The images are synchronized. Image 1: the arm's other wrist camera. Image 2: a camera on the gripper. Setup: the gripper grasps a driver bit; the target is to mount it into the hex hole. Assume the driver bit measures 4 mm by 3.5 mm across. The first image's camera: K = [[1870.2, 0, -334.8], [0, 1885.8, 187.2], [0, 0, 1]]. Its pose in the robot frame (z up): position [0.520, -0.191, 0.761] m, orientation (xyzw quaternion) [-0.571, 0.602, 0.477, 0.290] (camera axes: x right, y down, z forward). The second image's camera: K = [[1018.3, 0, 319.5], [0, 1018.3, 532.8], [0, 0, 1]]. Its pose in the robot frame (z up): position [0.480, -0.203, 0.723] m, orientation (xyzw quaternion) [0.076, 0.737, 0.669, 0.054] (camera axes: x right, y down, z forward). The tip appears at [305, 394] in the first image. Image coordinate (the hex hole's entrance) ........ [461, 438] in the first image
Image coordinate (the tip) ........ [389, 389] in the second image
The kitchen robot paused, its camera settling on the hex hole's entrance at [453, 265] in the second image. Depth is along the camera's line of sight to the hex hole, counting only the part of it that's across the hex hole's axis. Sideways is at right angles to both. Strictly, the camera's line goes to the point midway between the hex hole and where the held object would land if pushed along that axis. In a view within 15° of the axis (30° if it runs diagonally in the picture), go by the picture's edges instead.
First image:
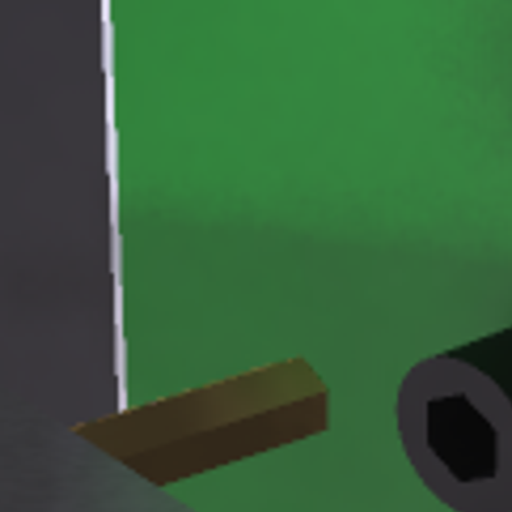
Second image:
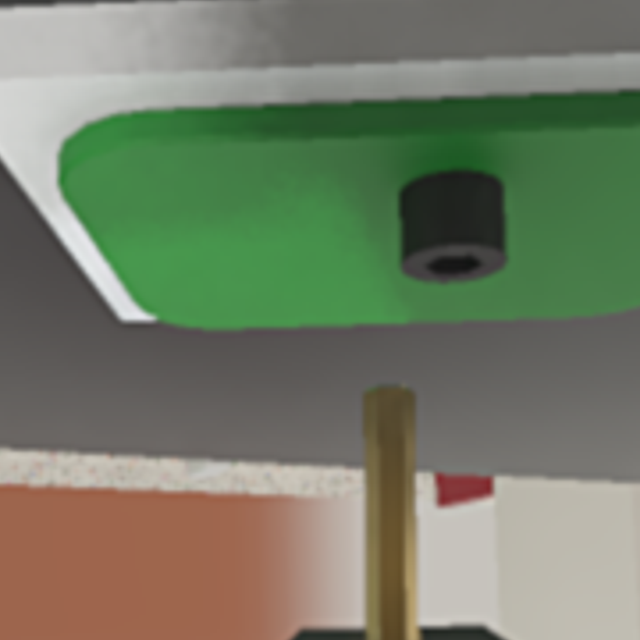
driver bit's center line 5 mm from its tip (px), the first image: [217, 423]
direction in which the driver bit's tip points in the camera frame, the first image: [0.91, -0.22, 0.35]
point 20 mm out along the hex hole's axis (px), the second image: [463, 521]
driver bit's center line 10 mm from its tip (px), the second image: [390, 519]
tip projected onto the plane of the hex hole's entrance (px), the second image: [385, 269]
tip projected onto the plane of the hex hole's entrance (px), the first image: [457, 336]

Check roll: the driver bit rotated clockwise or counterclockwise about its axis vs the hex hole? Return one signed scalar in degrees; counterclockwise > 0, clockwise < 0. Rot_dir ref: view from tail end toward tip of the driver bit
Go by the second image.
-1

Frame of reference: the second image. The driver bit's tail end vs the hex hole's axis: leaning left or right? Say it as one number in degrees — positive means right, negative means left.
-1

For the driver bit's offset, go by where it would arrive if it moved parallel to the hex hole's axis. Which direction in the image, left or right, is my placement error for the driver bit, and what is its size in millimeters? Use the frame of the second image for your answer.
Left, 5 mm

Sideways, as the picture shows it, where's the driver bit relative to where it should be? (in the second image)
Too far left
